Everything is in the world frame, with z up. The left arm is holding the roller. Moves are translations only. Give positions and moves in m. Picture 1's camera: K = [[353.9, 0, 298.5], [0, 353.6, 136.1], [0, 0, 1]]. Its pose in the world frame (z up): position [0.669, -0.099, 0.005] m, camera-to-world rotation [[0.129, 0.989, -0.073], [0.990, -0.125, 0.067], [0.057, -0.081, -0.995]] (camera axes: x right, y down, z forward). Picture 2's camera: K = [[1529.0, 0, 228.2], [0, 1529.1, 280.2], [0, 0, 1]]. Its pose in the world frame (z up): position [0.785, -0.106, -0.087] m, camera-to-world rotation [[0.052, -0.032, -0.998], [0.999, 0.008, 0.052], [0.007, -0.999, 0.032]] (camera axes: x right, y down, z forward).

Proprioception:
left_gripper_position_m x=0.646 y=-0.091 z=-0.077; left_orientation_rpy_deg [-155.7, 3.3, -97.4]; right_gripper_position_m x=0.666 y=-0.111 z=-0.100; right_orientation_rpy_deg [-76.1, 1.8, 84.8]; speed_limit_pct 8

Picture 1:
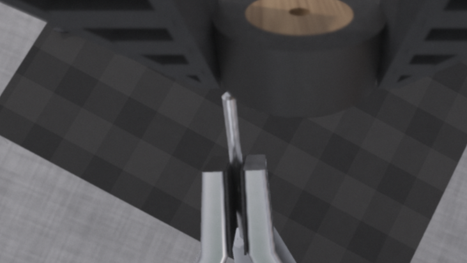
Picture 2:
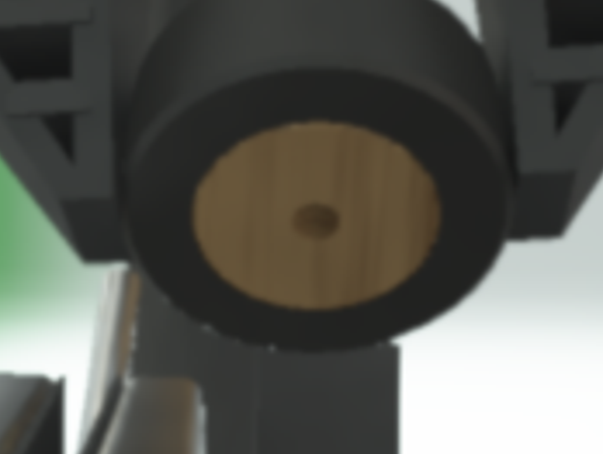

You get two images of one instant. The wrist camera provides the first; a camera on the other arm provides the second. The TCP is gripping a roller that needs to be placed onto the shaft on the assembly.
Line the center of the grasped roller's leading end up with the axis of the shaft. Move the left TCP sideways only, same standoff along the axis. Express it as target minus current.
x=-0.003 y=-0.017 z=-0.001

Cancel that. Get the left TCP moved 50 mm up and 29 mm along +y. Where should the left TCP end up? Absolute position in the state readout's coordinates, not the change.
x=0.646 y=-0.062 z=-0.027
